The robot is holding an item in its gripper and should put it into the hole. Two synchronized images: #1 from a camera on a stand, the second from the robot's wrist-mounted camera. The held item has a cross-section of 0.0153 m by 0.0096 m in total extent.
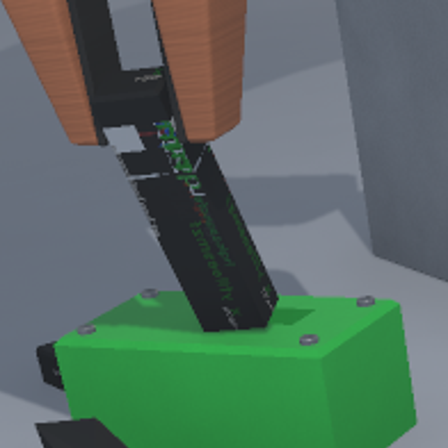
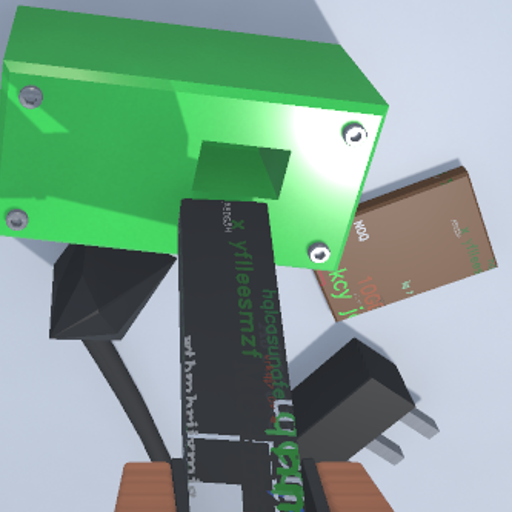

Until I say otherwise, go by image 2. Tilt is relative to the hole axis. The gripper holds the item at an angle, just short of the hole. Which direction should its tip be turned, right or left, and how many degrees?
Left, 10 degrees
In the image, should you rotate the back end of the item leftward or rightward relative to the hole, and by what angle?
Rightward, 10°
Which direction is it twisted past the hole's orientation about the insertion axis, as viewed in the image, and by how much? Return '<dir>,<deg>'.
counterclockwise,7
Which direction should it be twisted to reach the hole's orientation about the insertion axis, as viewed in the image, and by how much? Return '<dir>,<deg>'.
clockwise,7
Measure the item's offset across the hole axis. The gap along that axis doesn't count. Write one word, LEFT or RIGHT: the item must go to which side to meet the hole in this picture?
RIGHT
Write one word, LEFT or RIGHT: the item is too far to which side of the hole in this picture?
LEFT
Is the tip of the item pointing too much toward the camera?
Yes
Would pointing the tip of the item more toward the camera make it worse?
Yes
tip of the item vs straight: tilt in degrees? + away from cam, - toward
-19°
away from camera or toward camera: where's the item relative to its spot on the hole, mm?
away from camera, 6.2 mm
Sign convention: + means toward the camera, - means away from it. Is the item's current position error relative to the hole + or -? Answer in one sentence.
The error is -.
